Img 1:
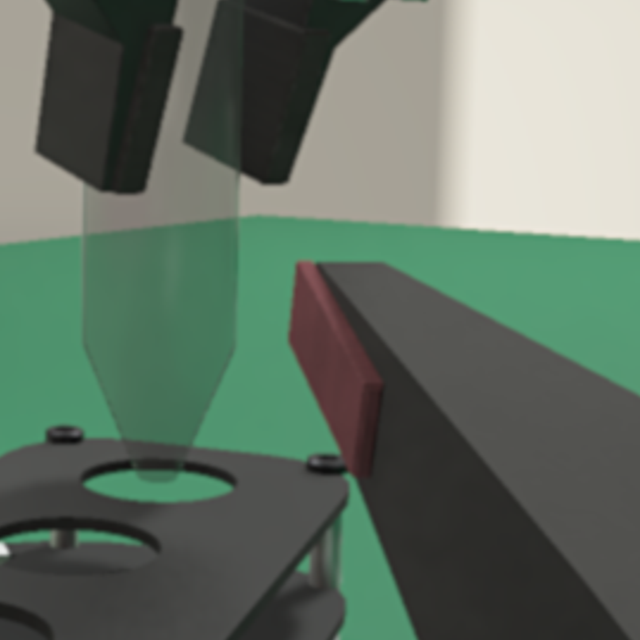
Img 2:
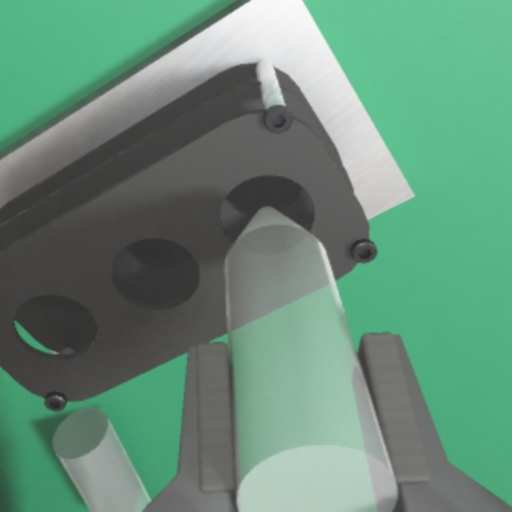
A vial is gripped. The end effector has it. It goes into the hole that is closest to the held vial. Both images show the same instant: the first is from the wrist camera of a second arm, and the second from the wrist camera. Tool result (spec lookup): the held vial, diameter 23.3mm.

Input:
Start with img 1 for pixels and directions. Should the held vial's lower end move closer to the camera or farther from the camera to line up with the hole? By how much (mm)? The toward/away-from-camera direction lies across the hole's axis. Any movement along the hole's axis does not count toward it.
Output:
0.0 mm

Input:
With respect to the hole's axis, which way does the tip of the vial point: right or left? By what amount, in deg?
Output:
Left, 0.1°
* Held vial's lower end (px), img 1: [157, 477]
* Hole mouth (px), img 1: [157, 478]
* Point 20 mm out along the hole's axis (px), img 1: [159, 351]
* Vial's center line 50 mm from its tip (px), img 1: [161, 152]
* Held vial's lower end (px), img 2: [267, 216]
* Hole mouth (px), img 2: [267, 216]
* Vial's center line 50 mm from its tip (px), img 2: [293, 367]
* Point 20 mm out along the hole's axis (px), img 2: [275, 264]
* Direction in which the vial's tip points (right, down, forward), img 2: [0.01, -0.45, 0.90]
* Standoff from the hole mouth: 0.2 mm
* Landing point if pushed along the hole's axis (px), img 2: [267, 216]
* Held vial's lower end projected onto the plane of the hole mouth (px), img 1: [157, 478]

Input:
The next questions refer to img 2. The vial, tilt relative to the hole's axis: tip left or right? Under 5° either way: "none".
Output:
none
